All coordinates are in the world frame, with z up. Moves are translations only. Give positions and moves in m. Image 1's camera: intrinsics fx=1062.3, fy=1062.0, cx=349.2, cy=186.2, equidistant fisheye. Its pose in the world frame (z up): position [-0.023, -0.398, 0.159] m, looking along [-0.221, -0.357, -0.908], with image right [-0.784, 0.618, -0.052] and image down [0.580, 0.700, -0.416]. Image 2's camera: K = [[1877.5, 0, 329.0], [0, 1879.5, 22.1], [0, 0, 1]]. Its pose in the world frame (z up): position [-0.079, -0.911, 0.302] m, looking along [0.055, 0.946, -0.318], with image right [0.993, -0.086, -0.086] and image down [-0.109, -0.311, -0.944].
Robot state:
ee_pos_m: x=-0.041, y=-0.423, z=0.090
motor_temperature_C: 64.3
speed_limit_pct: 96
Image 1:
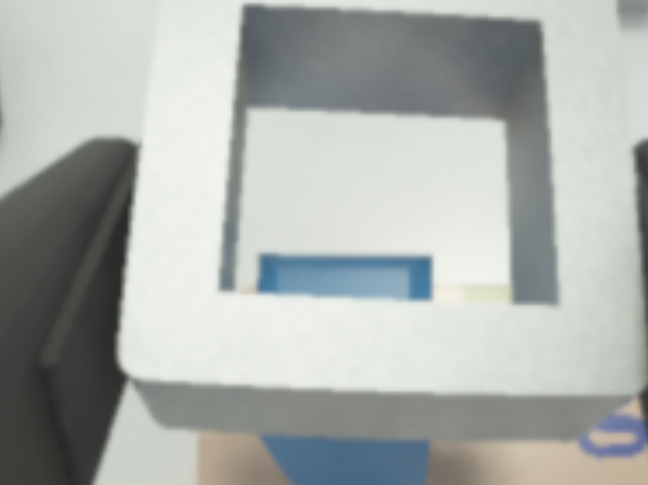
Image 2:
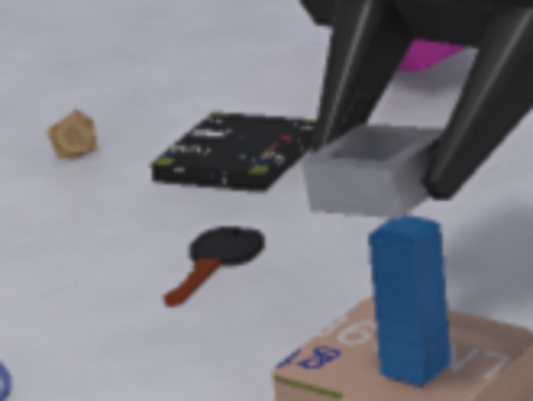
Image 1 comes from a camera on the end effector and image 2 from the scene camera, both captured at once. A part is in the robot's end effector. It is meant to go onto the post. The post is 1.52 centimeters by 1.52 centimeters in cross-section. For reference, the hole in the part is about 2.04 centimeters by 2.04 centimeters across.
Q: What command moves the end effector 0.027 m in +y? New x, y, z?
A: x=-0.041, y=-0.396, z=0.090
